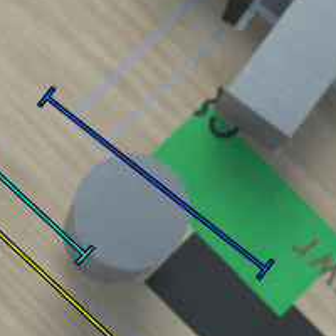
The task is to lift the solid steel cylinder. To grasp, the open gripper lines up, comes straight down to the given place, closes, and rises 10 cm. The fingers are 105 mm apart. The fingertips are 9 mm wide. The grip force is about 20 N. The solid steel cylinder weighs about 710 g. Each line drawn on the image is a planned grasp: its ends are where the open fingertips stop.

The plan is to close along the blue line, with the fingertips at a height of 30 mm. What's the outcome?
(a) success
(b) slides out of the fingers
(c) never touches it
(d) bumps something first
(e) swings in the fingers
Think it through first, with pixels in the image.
Open fingertips: (46, 97) and (265, 269)
Way in: clear.
The fingers overlap it by 42 mm from their tips.
They meet a corner or a slope.
That's too steep for friction to hold.
Answer: b
